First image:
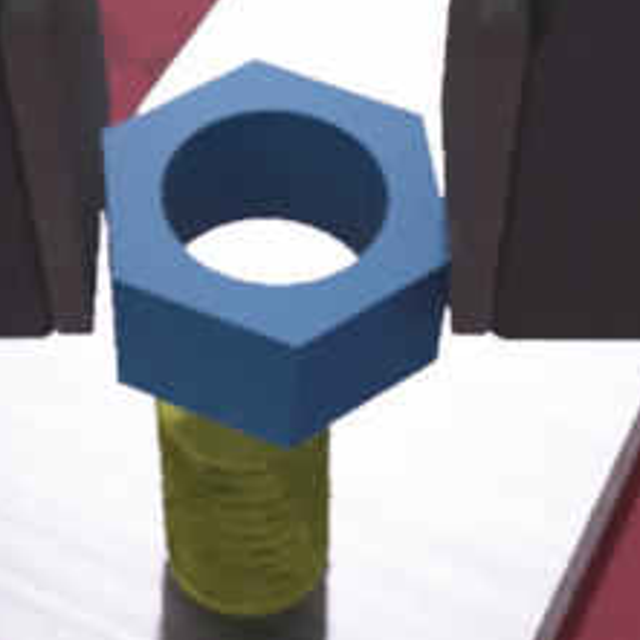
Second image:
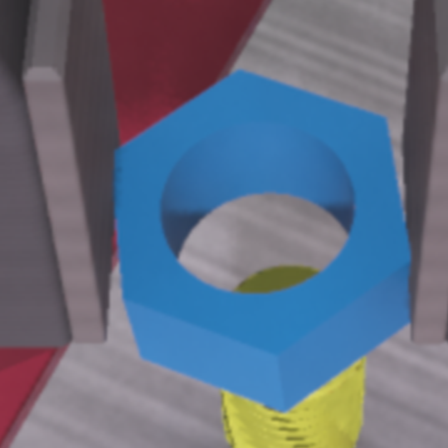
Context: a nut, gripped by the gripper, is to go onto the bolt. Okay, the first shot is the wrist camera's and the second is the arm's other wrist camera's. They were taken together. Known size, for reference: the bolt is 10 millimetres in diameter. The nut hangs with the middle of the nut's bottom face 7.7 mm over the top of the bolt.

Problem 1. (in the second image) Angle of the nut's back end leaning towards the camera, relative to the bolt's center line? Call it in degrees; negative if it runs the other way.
0
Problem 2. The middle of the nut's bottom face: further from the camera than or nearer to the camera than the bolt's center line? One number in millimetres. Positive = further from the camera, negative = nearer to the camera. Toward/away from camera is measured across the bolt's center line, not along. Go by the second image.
0
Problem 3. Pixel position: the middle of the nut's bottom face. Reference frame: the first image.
(268, 302)
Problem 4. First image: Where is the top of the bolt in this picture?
(243, 387)
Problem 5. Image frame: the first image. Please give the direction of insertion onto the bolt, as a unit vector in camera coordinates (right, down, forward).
[0.01, 0.68, 0.74]
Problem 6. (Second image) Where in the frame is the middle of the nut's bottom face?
(266, 272)
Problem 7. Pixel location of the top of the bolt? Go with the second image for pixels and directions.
(291, 329)
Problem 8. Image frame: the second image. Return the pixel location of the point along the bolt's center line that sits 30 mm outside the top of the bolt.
(288, 76)
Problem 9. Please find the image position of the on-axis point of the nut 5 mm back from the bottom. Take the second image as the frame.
(261, 234)
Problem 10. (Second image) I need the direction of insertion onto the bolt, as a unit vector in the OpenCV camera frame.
[0.02, 0.49, 0.87]
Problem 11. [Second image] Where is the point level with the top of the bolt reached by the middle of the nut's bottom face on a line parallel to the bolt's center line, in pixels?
(269, 326)
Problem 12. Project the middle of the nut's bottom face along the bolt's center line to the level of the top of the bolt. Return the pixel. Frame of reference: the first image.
(269, 391)
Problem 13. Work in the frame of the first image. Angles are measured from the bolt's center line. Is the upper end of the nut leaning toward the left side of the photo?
No
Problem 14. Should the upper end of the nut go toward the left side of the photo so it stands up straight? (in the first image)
Yes
